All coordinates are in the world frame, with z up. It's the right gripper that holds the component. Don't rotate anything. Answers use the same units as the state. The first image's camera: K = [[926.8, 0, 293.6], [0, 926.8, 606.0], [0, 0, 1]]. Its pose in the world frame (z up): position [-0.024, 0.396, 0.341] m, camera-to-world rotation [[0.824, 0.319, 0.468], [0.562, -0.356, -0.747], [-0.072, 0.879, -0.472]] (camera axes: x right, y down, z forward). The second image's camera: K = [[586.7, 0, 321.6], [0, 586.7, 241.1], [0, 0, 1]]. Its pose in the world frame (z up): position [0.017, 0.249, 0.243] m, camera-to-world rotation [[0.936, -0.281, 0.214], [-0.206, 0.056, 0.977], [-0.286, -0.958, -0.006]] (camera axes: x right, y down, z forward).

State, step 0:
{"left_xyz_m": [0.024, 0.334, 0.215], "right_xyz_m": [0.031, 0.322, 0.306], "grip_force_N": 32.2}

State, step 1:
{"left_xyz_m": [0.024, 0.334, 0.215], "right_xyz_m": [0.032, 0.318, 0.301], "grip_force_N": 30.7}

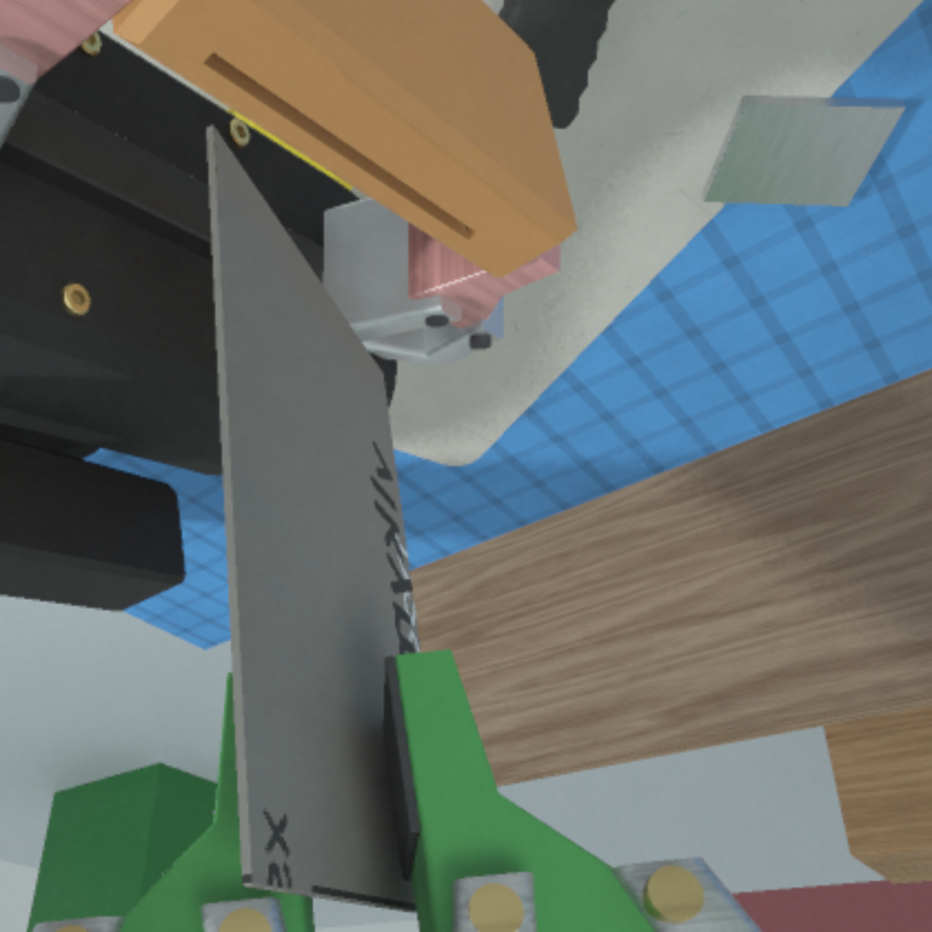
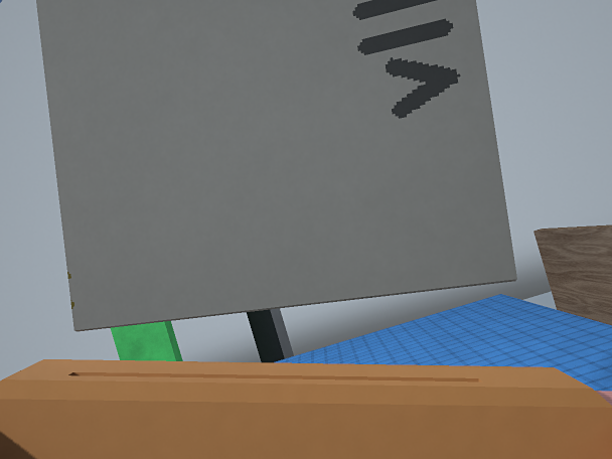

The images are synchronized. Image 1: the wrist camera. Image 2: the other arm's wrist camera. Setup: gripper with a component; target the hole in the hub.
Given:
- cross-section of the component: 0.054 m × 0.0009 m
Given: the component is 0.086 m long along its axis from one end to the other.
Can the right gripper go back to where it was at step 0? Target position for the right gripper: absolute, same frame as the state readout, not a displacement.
[0.031, 0.322, 0.306]

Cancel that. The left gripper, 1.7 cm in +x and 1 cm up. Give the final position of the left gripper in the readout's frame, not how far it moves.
[0.041, 0.334, 0.225]

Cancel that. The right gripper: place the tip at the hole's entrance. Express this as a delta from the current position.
[-0.001, 0.012, -0.010]
